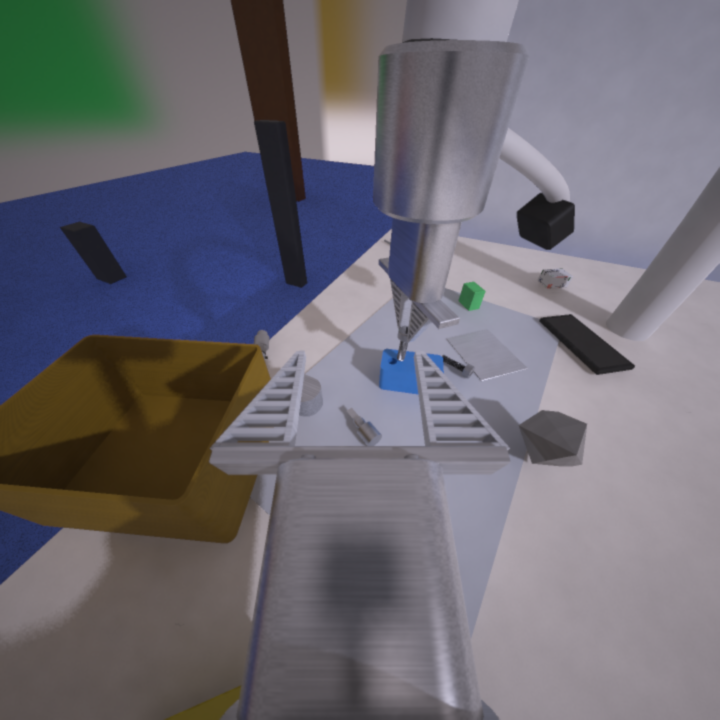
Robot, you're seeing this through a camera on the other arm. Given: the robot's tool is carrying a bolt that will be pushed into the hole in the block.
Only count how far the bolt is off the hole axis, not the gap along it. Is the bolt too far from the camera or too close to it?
Too far from the camera, by 3 mm.
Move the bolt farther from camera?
No
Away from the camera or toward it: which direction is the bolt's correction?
Toward the camera.
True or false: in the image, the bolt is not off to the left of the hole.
True
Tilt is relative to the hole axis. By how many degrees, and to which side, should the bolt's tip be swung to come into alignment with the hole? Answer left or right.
2 degrees, right
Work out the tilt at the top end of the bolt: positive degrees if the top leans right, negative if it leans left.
+2°
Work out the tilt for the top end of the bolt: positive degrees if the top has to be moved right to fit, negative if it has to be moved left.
-2°
